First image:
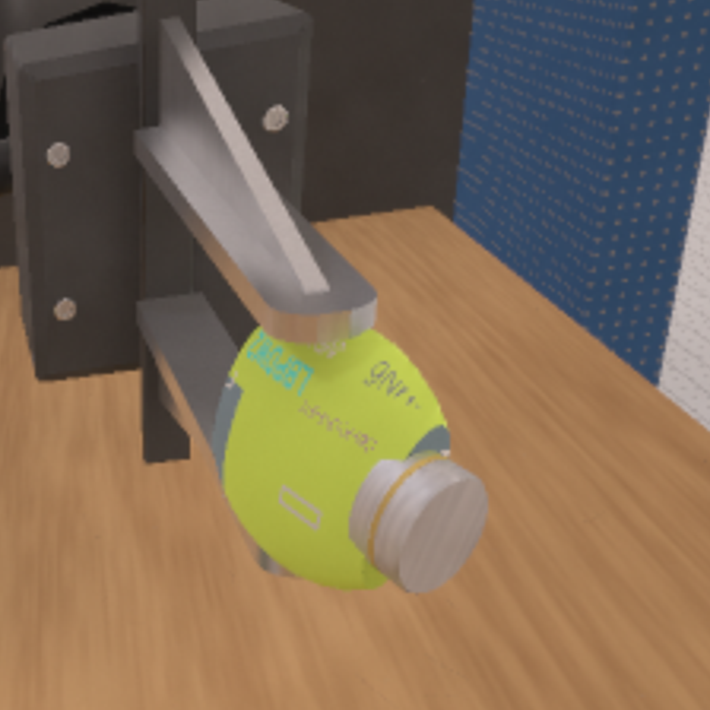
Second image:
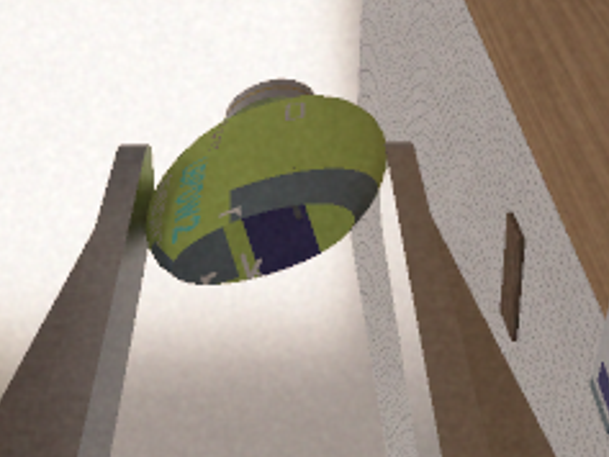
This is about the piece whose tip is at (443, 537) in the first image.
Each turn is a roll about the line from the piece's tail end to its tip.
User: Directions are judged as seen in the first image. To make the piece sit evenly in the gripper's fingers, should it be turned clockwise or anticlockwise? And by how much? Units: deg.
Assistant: Anticlockwise, 17°

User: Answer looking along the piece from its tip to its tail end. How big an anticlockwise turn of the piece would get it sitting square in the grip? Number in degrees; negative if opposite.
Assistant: +17

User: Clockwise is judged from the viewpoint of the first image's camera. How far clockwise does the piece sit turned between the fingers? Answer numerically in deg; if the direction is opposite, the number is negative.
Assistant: +17

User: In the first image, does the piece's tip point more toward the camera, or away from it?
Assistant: Toward

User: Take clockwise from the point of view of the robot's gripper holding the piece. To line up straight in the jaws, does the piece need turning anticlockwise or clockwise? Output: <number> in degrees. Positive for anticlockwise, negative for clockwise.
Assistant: -17
